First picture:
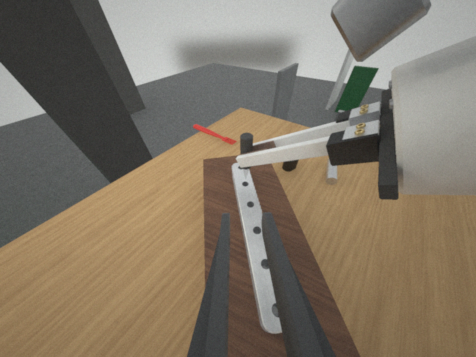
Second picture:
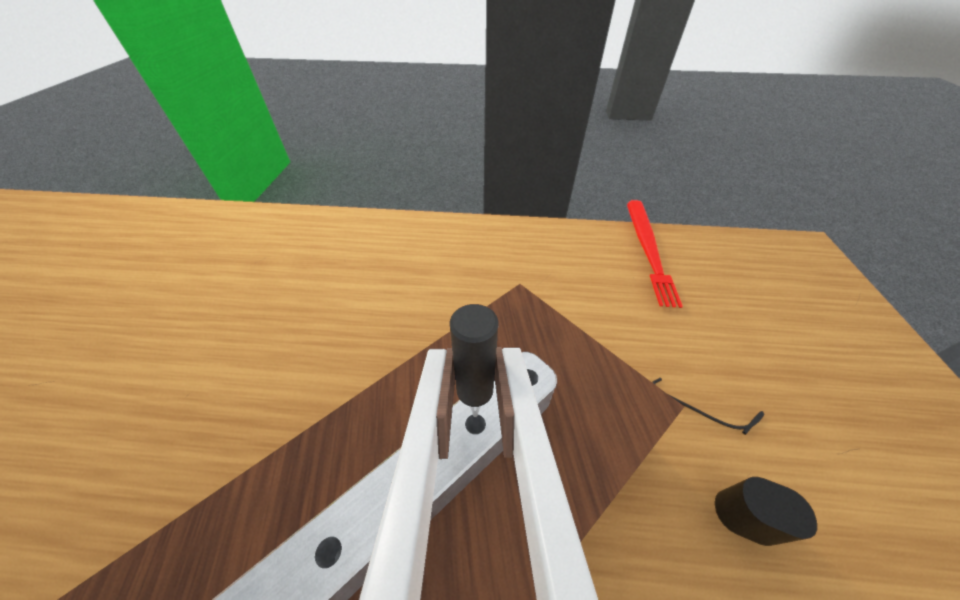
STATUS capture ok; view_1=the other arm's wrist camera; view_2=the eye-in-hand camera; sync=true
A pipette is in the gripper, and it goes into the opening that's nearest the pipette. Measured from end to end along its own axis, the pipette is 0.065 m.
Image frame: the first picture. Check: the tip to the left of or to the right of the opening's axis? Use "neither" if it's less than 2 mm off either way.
neither
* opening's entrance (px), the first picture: (245, 183)
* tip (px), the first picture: (245, 178)
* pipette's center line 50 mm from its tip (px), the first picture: (246, 147)
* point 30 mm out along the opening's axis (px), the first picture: (245, 167)
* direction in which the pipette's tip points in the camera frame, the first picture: [0.03, 0.67, 0.74]
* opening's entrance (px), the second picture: (475, 424)
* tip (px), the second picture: (475, 415)
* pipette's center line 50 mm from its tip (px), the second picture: (474, 349)
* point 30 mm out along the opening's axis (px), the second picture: (475, 393)
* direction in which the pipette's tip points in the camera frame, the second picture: [0.00, 0.66, 0.75]
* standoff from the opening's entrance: 10.5 mm
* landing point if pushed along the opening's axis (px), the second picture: (475, 424)
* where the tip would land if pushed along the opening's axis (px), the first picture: (245, 184)
